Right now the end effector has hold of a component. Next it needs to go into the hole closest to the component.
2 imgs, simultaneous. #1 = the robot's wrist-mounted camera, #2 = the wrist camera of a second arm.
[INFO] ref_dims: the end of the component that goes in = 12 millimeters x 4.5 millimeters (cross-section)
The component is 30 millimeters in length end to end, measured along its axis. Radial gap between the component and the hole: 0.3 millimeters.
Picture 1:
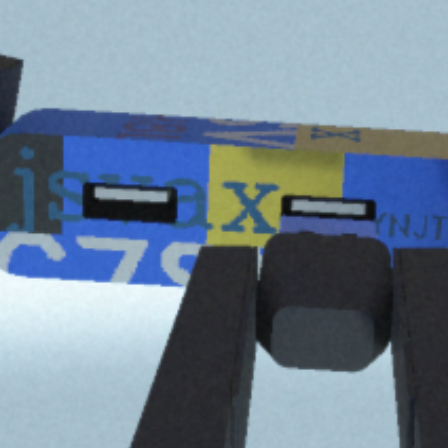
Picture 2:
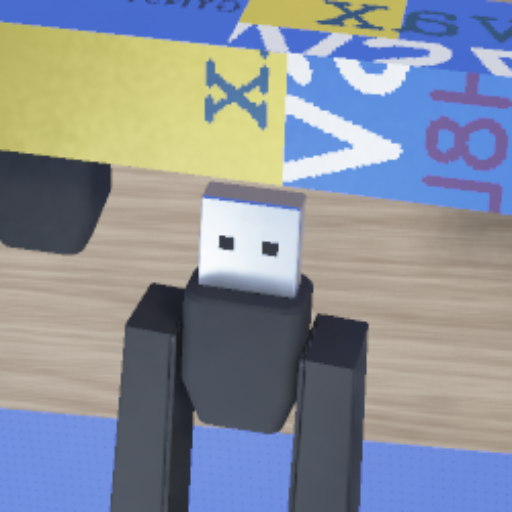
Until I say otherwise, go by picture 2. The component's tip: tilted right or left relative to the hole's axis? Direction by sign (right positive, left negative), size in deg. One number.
1
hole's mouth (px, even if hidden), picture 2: [257, 132]
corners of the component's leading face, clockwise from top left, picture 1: [281, 215], [376, 221], [373, 254], [279, 248]
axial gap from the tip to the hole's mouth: 8.3 mm
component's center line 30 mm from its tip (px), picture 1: [322, 339]
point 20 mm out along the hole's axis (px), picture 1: [325, 262]
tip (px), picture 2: [254, 194]

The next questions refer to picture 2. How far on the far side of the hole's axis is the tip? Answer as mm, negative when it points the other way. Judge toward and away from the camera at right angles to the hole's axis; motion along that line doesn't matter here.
-0.1
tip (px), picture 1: [327, 234]

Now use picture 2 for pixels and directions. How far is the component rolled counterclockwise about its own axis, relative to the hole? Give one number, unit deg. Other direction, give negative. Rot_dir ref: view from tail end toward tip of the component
0
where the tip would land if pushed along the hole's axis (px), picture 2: [256, 132]
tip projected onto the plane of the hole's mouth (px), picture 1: [328, 216]
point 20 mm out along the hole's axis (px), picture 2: [252, 277]
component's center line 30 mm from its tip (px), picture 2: [242, 412]

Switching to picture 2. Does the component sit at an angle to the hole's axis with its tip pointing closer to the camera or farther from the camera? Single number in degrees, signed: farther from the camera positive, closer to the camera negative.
5

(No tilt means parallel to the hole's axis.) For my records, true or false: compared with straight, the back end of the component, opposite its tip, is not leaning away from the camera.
True
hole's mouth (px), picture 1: [328, 215]
